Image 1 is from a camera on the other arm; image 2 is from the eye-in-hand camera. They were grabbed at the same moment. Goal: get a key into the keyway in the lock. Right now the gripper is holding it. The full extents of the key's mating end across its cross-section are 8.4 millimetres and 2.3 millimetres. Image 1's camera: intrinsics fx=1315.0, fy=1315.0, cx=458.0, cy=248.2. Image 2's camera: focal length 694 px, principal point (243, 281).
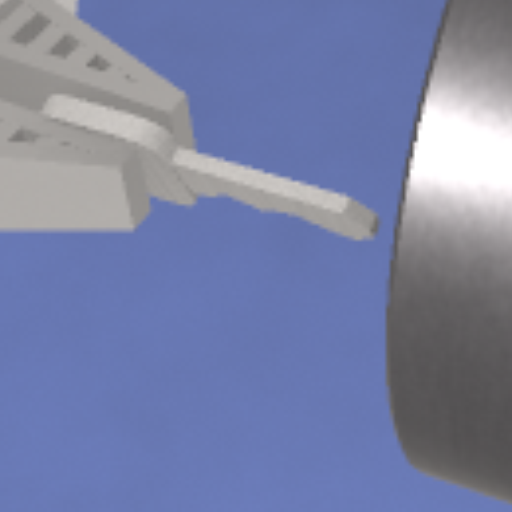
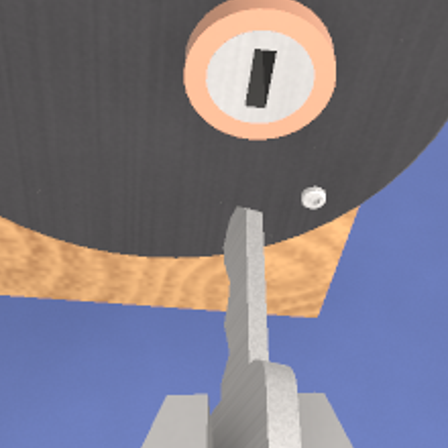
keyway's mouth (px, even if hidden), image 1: (469, 197)
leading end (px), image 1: (375, 226)
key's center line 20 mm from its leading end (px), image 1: (232, 184)
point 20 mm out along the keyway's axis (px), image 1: (310, 152)
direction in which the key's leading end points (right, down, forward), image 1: [0.92, 0.27, -0.26]
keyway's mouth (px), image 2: (260, 79)
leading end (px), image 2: (241, 215)
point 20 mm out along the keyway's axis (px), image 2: (265, 183)
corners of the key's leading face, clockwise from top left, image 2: (236, 206), (252, 211), (245, 223), (229, 218)
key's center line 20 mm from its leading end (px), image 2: (243, 338)
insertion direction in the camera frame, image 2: [-0.01, -0.78, 0.63]
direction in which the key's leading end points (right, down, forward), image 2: [-0.01, -0.78, 0.63]
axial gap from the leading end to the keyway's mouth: 13 mm
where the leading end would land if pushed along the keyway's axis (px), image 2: (240, 149)
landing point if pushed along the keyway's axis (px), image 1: (476, 256)
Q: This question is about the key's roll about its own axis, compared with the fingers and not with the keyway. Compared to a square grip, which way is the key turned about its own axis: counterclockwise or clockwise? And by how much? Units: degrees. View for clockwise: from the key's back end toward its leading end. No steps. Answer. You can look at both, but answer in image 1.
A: 23° clockwise
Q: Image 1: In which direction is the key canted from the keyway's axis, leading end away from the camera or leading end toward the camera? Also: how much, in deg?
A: 0°
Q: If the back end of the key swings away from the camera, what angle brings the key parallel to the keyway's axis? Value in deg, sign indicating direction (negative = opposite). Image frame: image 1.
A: 0
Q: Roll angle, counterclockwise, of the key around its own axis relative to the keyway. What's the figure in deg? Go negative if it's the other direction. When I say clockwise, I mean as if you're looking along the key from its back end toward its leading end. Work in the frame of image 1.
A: -15
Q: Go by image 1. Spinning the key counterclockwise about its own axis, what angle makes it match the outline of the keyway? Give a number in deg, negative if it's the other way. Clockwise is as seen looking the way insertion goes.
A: 15
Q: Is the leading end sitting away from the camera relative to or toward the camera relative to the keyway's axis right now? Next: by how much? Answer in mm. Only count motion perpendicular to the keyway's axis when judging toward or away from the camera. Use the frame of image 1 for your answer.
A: 10 mm away
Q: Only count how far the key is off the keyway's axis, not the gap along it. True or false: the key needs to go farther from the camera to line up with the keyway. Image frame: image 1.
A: False
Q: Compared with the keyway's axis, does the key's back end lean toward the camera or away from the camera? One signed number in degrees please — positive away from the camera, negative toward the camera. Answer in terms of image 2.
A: 0
